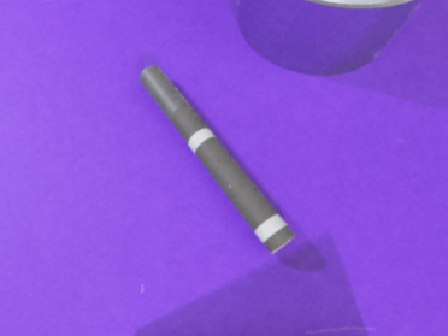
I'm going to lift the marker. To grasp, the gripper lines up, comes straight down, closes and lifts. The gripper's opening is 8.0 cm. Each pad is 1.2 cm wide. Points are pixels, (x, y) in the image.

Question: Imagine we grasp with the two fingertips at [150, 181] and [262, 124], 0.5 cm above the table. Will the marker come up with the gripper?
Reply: Yes
